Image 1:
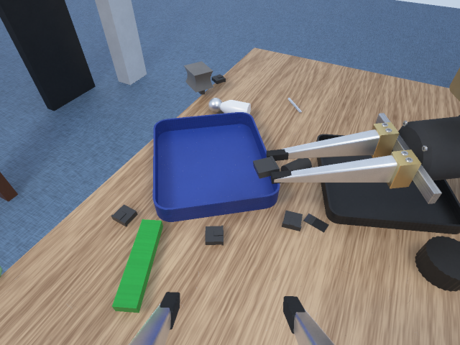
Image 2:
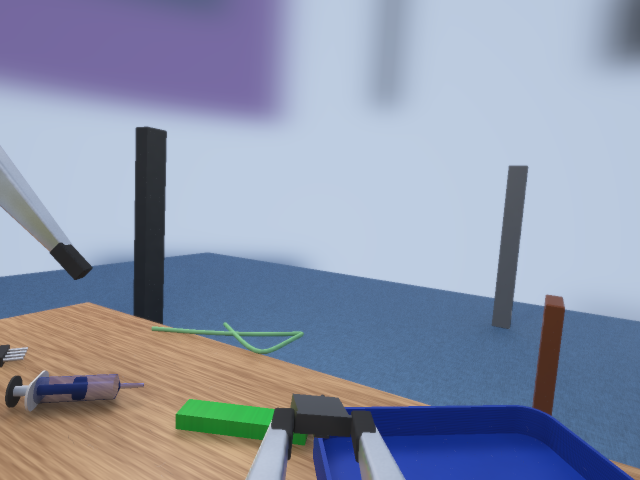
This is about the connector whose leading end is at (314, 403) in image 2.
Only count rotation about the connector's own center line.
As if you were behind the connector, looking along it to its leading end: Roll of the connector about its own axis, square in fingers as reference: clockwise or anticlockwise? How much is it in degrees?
Clockwise, 7°
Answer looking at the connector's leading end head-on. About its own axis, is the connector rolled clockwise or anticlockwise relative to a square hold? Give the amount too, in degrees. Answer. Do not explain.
Anticlockwise, 7°
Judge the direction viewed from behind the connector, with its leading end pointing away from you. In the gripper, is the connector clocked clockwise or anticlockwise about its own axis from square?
Clockwise
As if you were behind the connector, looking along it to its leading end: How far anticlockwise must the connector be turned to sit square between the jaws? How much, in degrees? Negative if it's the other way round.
7
